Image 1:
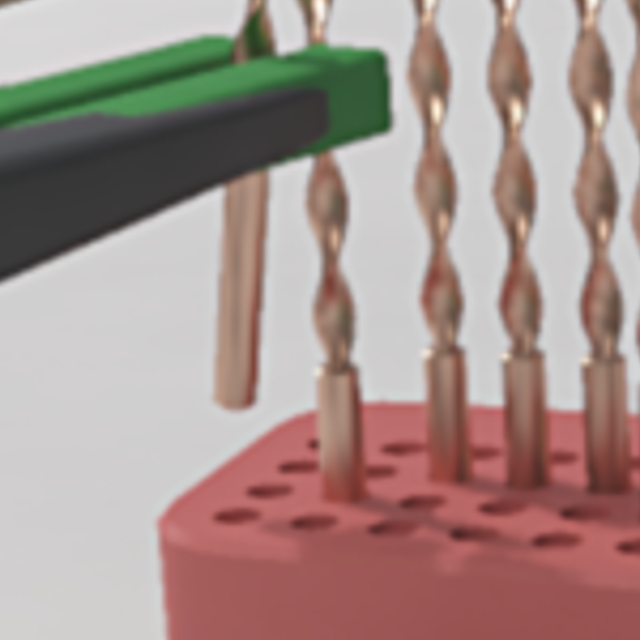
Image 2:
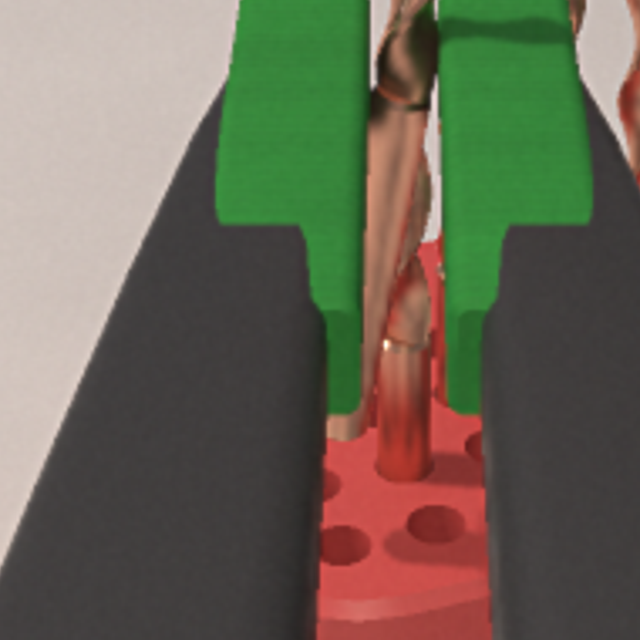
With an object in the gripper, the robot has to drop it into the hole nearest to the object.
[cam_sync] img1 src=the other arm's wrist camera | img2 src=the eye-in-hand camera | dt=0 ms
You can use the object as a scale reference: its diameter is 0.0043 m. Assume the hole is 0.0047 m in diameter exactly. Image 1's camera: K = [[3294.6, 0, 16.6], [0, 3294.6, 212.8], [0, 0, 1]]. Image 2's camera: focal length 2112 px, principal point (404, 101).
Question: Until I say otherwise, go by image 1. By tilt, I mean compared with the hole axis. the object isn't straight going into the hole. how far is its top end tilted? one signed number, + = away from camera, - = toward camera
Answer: -6.7°
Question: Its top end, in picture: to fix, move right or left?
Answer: left
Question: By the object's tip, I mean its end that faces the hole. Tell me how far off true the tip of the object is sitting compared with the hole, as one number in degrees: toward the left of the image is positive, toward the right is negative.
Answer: 6.7°
